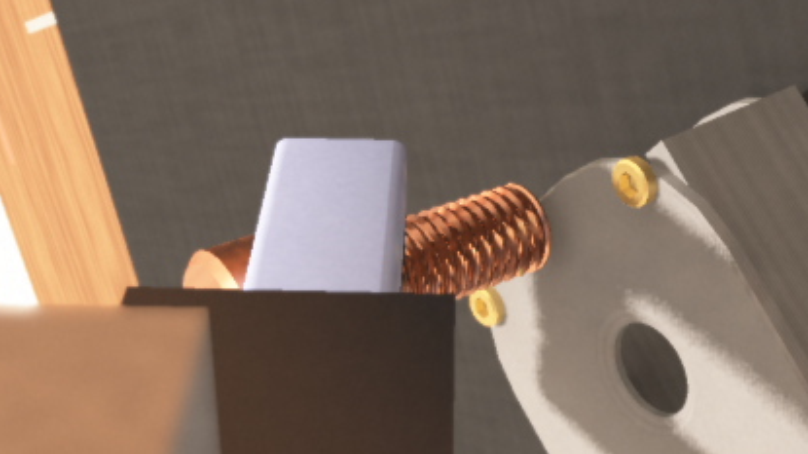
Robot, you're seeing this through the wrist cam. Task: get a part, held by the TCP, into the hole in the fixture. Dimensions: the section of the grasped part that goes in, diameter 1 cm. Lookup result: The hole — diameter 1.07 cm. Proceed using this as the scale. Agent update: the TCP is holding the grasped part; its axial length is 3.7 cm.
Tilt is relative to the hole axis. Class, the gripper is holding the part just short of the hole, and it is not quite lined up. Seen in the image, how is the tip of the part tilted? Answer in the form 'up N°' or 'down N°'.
down 4°
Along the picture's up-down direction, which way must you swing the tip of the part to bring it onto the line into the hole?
Upward
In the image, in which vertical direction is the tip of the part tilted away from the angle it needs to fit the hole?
Down
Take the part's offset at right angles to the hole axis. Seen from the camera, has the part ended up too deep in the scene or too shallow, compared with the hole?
Too deep
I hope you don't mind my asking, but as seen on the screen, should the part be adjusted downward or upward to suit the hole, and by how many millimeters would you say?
Downward, 19.4 mm
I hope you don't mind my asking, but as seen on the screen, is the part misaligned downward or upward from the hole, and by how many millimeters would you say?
Upward, 19.4 mm
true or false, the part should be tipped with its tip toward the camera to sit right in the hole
false
